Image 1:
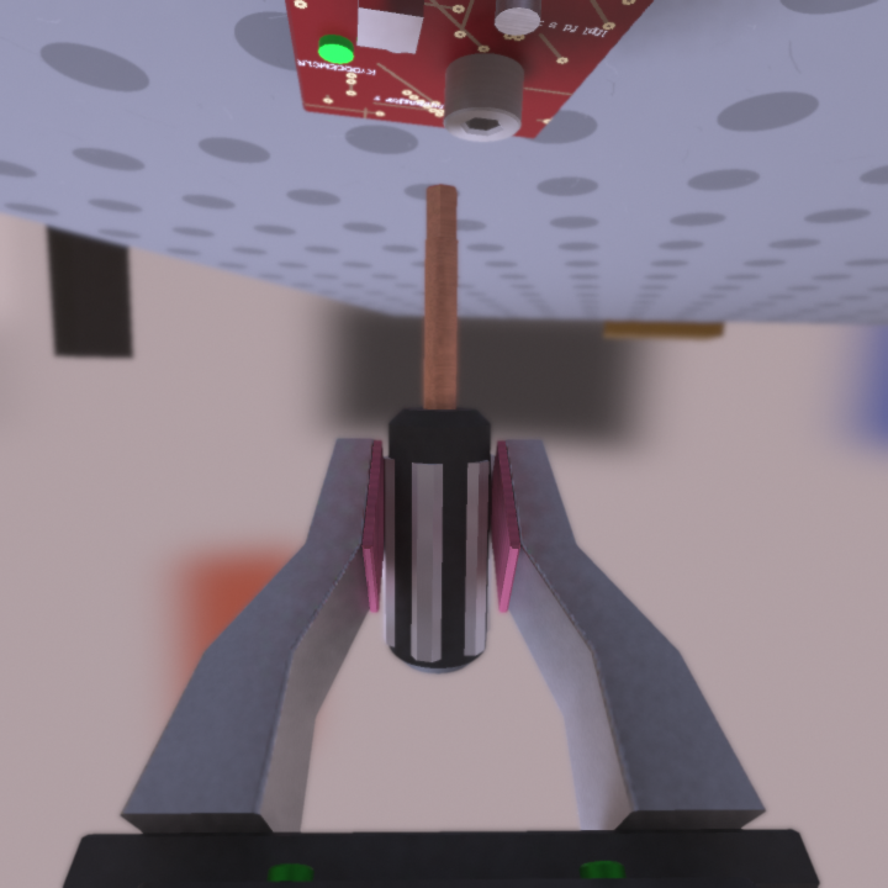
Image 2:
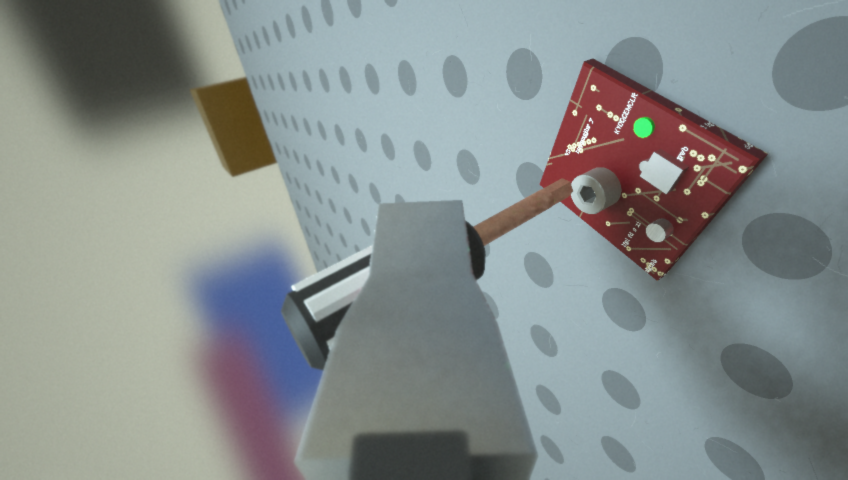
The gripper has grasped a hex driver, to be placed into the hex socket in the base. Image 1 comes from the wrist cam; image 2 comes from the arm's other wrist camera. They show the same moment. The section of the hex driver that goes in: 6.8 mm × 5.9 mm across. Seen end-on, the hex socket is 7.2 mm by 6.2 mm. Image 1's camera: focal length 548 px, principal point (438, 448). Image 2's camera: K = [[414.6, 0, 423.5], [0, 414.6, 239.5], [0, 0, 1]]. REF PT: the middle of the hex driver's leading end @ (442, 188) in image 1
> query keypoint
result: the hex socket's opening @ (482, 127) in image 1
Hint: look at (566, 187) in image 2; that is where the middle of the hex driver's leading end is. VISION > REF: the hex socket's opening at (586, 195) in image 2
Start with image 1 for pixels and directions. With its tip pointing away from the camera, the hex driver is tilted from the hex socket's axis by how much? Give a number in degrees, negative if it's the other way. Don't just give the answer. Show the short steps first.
If it were straight, the hex driver would be seen about 74° from end-on
It's seen about 72° from end-on
Its rear end leans 74 - 72 = 2° nearer to the camera, so its tip points further from the camera
Final answer: 2

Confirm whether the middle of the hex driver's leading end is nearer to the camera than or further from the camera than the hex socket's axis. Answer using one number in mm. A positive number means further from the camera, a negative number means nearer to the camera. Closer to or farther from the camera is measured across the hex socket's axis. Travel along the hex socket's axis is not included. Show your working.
Image 1: tip at (442, 188), hex socket at (482, 127)
Image 2: tip at (566, 187), hex socket at (586, 195)
Let g be the gap along the axis, d the offset away from image 1's camera, and s the offset to the right in image 1
s ≈ -7.2 mm
In image 1 it looks 10.8 mm out along the axis: 0.93 g + 0.37 d + 0.01 s = 10.8
In image 2 it looks -5.7 mm across the axis (down is positive): -0.77 d + 0.64 s = -5.7
Solving: g = 11.1 mm, d = 1.4 mm
Final answer: 1.4

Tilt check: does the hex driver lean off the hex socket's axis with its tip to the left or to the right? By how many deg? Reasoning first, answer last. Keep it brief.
Tip at (442, 188)
50 mm back along its center line: (439, 438)
If it were straight, that would be at (431, 437)
The difference has a component of 8.3 px to the right
At about 4.7 px/mm, that's 8.3 / 4.7 = 1.8 mm
Its rear end leans asin(1.8 / 50) = 2° that way, so its tip points to the left
Final answer: Left, 2 degrees

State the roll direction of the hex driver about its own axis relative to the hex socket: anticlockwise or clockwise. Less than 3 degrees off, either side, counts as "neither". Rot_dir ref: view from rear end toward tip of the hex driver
Clockwise
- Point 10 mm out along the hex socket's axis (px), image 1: (479, 182)
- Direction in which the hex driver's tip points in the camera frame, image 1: [0.01, -0.99, -0.13]
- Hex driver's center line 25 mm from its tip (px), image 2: (513, 216)
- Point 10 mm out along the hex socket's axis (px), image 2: (567, 205)
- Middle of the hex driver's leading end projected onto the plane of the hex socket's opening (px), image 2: (587, 176)
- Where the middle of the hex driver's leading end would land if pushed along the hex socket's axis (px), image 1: (444, 128)

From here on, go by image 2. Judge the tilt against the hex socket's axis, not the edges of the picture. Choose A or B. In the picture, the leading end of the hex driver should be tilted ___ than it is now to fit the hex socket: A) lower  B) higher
A

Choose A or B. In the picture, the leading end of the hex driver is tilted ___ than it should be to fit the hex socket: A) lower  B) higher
B
